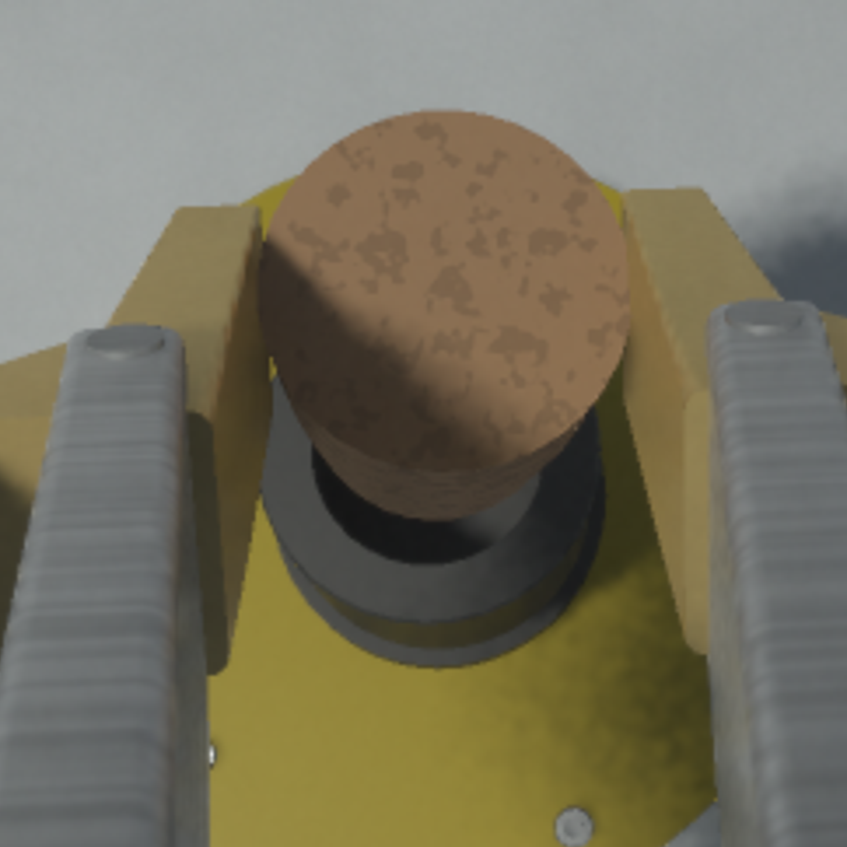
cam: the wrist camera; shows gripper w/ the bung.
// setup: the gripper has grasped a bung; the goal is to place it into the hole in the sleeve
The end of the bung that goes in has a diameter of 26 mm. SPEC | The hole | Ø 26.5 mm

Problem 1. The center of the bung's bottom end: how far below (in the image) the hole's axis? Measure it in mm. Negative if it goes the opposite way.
4.2

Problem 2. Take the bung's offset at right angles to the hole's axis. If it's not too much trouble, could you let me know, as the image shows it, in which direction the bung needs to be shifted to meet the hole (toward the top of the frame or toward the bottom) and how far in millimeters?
Toward the top of the frame, 4.2 mm

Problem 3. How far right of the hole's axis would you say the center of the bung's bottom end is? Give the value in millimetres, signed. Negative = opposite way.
2.9

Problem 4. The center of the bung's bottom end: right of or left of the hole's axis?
right

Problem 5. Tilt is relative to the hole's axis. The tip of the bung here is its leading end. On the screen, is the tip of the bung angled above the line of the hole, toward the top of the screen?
No

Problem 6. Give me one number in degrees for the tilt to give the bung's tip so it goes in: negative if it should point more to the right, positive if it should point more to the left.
-3°
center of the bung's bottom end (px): (435, 392)
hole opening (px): (427, 447)
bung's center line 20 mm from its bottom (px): (441, 335)
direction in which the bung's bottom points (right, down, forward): [-0.05, 0.31, 0.95]
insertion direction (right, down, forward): [0.01, 0.28, 0.96]

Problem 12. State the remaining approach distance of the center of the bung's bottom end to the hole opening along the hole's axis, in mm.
Unclear from nearly end-on: about 39 to 64 mm. A look from the side would help.
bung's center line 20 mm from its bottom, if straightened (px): (426, 342)
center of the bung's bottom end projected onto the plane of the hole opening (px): (453, 484)
